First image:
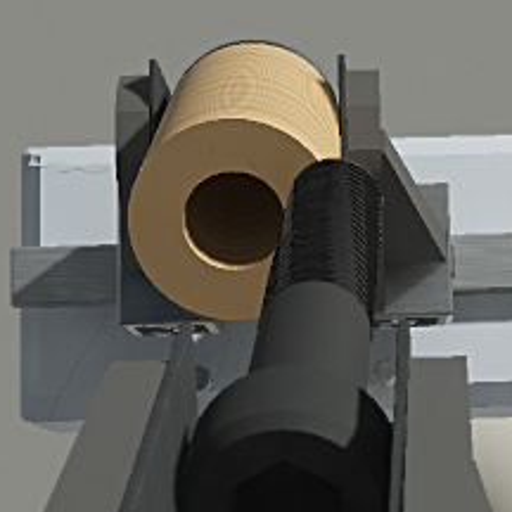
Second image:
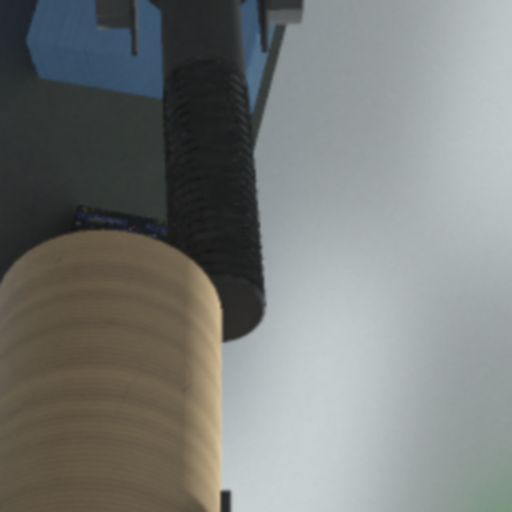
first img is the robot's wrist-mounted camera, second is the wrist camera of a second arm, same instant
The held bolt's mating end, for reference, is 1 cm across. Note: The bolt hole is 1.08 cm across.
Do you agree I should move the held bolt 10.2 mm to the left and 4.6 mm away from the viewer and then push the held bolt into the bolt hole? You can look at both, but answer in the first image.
Not yet. Tilt the held bolt's tail end 2 degrees to the right and 4 degrees toward the viewer, pivoting on its leading end. Then make that move, and push it straight in.
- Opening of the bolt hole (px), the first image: (233, 220)
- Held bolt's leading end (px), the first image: (335, 200)
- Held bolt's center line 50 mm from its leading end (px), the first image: (302, 409)
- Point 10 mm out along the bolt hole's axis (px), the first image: (227, 248)
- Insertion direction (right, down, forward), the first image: [-0.06, -0.26, 0.96]
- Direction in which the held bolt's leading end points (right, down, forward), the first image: [-0.01, -0.32, 0.95]
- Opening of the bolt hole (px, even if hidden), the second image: (108, 317)
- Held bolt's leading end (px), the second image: (218, 312)
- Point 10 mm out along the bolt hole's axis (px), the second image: (113, 251)
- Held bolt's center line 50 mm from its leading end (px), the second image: (200, 12)
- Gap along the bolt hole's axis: 4.0 mm
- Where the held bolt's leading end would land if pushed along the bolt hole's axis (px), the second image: (218, 339)
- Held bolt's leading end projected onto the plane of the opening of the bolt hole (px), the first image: (335, 190)
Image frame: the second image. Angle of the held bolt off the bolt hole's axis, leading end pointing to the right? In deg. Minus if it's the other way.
3
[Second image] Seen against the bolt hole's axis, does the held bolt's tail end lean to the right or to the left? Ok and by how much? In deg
Left, 3 degrees
